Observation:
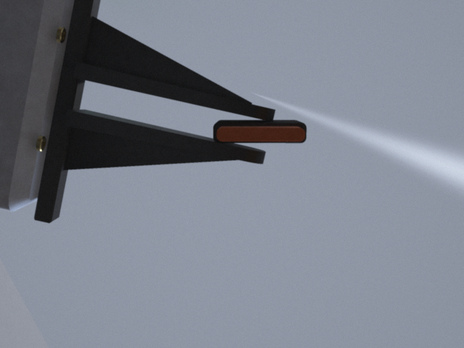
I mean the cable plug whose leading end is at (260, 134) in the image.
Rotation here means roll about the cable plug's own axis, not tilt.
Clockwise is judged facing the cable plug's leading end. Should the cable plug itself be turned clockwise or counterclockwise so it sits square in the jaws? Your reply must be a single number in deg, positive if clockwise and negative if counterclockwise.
+12
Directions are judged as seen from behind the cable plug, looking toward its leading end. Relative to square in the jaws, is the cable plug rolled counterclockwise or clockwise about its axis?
Clockwise
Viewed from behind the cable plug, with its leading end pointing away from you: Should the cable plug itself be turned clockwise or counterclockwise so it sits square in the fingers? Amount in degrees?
Counterclockwise, 12°
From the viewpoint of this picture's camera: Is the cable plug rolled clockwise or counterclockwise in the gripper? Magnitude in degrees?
Counterclockwise, 12°
